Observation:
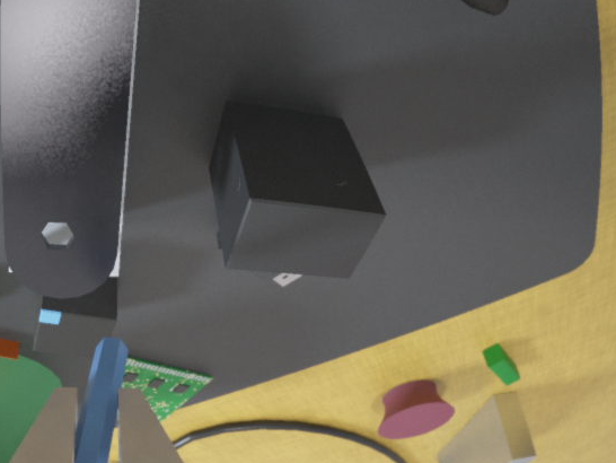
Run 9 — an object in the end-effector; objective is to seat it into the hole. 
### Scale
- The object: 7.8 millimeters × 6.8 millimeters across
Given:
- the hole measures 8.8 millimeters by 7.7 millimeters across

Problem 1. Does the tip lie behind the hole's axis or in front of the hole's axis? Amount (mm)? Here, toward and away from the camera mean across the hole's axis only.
20.5 mm behind

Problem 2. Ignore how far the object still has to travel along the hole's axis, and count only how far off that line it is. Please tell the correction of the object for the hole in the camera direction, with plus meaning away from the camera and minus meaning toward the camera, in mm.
-20.5 mm

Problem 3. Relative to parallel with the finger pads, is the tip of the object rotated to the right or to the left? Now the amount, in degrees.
8 deg right

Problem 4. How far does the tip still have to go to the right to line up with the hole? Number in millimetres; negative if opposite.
-14.9

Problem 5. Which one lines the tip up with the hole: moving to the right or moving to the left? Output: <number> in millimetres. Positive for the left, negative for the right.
14.9

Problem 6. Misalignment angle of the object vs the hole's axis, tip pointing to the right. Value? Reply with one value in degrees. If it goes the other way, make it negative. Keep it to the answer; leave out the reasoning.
9

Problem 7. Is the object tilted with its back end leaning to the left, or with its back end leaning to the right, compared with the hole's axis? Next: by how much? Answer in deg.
9 deg left

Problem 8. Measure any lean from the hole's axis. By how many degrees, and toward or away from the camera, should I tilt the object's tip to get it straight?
3 degrees, away from the camera.

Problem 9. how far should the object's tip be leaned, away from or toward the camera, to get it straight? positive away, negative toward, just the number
+3°
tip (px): (112, 348)
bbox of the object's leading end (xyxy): [97, 337, 127, 359]
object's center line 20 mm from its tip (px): (99, 407)
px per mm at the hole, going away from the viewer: 3.5
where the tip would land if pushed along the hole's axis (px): (111, 306)
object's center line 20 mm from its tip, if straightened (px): (113, 406)
